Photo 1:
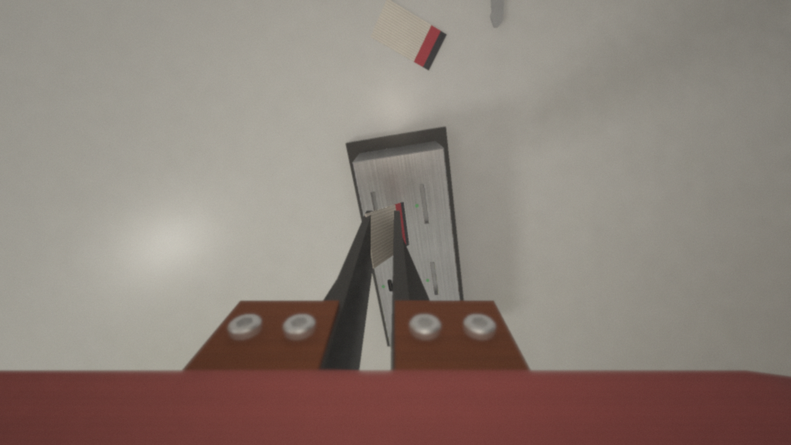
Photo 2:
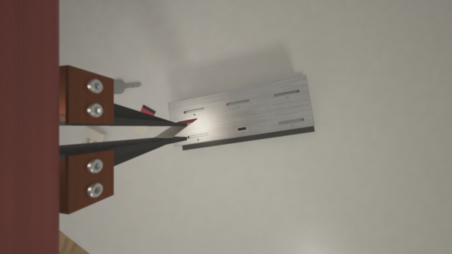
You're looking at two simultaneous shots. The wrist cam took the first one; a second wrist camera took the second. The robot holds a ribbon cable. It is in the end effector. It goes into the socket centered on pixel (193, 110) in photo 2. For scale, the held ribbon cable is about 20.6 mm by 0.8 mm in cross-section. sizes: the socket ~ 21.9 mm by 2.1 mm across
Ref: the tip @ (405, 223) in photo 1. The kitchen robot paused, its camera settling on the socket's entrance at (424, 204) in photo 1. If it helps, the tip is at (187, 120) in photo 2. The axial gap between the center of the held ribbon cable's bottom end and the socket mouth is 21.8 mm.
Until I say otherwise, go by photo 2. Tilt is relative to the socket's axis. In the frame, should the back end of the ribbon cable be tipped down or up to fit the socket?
up

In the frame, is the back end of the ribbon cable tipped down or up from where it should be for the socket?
down

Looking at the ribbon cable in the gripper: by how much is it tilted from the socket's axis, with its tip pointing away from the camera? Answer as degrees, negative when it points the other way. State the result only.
-4.6

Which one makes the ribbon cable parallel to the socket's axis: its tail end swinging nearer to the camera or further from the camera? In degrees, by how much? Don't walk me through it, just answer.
nearer, 4.6°

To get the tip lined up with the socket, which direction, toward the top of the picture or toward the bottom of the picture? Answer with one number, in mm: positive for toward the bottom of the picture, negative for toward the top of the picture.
-10.1

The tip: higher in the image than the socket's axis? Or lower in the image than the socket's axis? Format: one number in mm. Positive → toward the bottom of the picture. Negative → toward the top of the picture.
+10.1

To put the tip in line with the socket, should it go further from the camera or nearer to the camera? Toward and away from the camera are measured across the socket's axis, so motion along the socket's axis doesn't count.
further

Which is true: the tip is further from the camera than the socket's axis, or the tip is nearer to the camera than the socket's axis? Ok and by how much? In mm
nearer, 4.6 mm

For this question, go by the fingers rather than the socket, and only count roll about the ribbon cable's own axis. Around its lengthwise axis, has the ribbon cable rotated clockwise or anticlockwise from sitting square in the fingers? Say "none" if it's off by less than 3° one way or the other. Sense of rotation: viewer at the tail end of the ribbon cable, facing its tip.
anticlockwise
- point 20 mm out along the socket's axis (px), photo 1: (428, 216)
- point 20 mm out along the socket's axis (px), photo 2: (185, 108)
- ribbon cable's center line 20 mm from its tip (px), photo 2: (175, 129)
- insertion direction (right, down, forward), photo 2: [0.21, 0.00, 0.98]
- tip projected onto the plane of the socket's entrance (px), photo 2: (196, 121)
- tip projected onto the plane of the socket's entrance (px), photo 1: (404, 209)

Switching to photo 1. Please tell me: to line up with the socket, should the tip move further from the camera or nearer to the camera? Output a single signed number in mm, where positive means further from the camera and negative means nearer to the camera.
-0.6

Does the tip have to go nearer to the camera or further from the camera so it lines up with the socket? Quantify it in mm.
nearer, 0.6 mm
